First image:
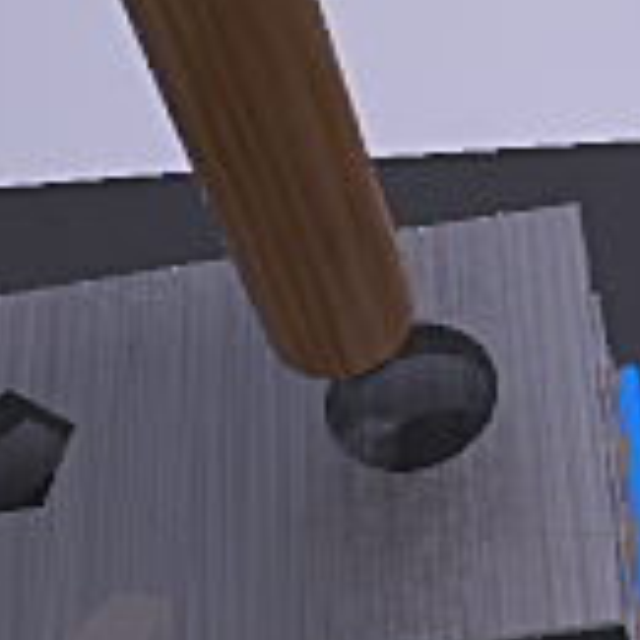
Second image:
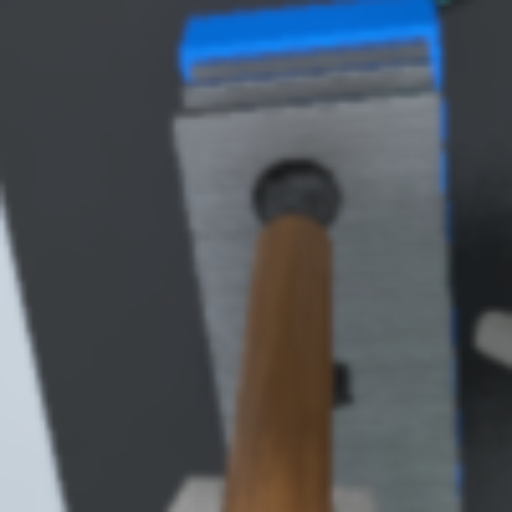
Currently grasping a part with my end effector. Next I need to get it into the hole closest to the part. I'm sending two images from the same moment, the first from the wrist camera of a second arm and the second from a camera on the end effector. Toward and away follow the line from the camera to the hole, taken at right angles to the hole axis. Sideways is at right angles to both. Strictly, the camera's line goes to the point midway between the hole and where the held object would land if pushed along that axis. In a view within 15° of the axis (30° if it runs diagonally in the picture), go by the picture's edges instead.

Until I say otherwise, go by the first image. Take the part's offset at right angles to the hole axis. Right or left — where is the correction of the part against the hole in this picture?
Right

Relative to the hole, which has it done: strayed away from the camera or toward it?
away
